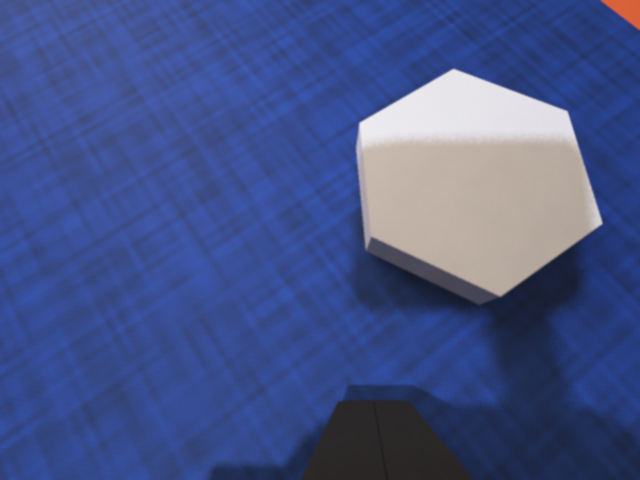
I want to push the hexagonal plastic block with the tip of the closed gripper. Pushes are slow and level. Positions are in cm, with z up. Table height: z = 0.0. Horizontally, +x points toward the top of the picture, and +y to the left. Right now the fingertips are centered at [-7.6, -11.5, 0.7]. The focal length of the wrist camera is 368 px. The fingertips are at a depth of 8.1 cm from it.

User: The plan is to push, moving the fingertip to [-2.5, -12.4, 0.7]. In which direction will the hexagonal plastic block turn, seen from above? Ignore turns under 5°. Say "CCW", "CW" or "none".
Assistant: CW

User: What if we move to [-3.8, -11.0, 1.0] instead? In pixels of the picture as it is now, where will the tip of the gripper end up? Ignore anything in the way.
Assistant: [343, 237]

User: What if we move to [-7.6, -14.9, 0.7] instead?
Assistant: [526, 406]
